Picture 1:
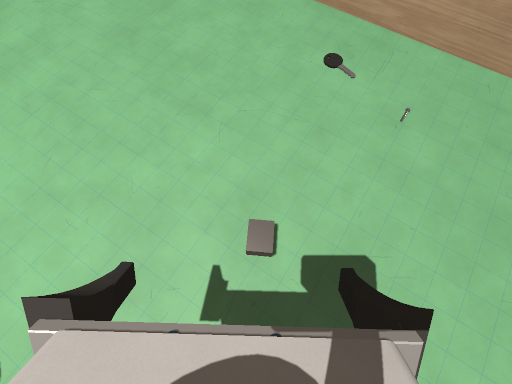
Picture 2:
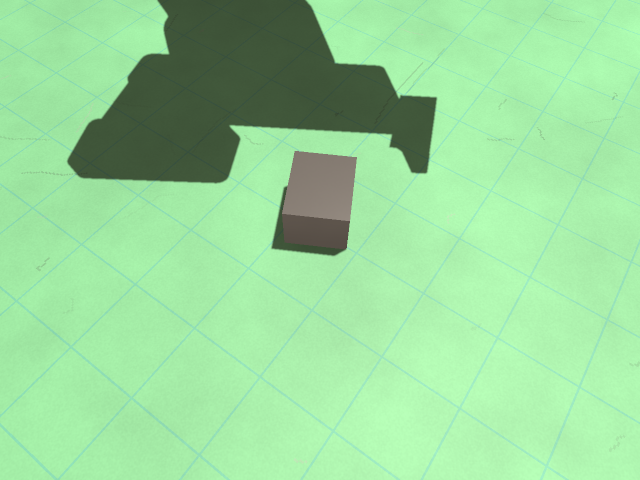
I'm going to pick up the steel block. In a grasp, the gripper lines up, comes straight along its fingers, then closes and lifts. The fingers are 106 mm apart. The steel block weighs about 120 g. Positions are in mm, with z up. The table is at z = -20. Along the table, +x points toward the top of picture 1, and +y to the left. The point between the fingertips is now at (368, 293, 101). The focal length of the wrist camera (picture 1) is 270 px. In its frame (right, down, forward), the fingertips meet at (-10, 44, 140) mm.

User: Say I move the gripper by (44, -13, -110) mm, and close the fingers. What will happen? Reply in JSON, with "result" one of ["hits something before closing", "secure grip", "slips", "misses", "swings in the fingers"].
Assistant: {"result": "secure grip"}
